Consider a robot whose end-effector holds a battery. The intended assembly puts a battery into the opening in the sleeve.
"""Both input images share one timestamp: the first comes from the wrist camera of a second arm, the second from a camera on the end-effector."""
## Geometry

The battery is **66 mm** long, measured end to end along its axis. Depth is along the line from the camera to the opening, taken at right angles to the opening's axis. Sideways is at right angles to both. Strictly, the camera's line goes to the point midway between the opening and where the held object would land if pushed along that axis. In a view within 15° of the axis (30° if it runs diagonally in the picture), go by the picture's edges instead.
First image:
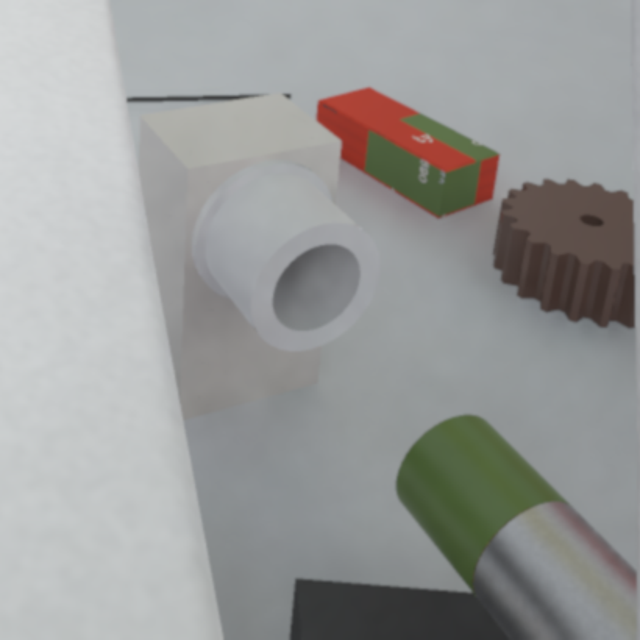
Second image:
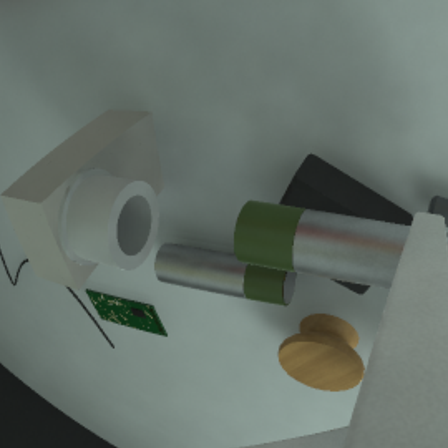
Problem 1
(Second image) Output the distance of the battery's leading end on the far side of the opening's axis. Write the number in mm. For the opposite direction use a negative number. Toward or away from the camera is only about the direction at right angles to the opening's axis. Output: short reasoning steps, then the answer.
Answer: The second image: leading end at (245,231), opening at (135,225)
The first image: leading end at (444,462), opening at (317,288)
Let g be the gap along the axis, d the offset away from the second image's camera, and s the offset downward in the second image
s ≈ -4.4 mm
In the second image it looks 33.0 mm out along the axis: 0.79 g + 0.61 d + 0.01 s = 33.0
In the first image it looks -3.9 mm across the axis (right is positive): -0.99 d - 0.15 s = -3.9
Solving: g = 38.3 mm, d = 4.6 mm
Answer: 4.6
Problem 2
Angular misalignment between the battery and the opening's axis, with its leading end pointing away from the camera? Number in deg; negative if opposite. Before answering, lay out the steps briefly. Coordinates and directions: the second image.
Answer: If it were straight, the battery would be seen about 68° from end-on
It's seen about 67° from end-on
Its back end leans 68 - 67 = 1° nearer to the camera, so its leading end points further from the camera
Answer: 1
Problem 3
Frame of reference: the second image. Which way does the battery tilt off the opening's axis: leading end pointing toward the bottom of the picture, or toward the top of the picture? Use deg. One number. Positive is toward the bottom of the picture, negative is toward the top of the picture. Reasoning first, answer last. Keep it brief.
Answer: Leading end at (245,231)
30 mm back along its center line: (343,247)
If it were straight, that would be at (343,248)
The difference has a component of 0.2 px toward the top of the picture
At about 3.57 px/mm, that's 0.2 / 3.57 = 0.1 mm
Its back end leans asin(0.1 / 30) = 0° that way
Answer: 0
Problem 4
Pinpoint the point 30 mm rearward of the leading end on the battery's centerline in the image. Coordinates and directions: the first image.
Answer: (595,630)
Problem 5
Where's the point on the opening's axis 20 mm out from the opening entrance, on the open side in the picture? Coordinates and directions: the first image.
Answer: (379,355)
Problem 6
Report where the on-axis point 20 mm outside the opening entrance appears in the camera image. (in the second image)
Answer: (184,235)
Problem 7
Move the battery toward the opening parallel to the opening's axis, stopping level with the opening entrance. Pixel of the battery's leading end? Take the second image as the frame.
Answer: (145,213)
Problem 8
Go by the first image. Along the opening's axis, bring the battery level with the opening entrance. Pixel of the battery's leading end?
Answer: (315,316)
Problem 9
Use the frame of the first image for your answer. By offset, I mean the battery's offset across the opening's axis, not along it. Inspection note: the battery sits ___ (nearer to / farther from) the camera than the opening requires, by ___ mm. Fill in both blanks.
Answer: Farther from, 5.1 mm
